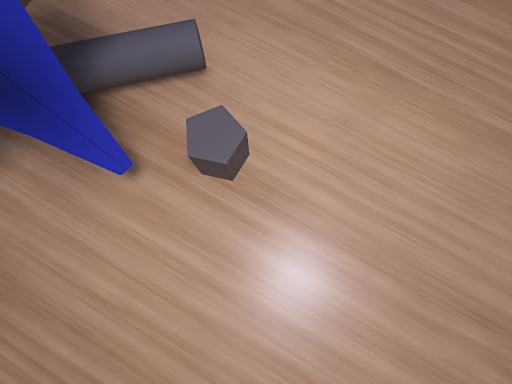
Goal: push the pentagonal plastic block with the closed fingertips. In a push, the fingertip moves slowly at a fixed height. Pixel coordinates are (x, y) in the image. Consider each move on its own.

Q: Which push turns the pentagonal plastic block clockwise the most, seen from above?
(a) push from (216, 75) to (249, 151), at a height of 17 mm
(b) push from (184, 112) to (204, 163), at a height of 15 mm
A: (a)

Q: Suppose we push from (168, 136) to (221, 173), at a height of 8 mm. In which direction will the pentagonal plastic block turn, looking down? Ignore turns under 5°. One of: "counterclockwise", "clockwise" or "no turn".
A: counterclockwise

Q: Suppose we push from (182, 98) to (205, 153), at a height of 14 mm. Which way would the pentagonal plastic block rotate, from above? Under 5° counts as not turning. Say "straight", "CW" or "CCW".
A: CCW

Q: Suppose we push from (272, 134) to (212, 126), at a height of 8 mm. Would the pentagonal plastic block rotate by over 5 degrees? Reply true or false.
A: true

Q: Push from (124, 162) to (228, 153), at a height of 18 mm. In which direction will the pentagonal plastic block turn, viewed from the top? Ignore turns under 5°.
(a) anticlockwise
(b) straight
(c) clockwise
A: a

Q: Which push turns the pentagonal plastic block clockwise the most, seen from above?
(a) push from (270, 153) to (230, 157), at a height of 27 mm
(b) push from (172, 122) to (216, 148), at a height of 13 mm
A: (a)

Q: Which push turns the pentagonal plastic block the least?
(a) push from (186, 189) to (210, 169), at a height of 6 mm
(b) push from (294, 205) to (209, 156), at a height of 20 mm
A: (a)
